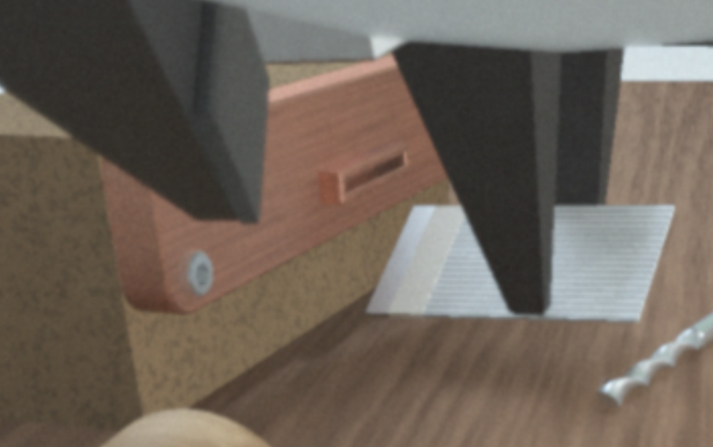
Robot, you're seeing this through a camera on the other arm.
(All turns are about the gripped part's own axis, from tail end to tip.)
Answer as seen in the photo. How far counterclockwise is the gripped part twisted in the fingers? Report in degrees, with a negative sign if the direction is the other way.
22
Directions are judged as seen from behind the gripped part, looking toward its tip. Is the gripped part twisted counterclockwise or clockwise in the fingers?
Counterclockwise
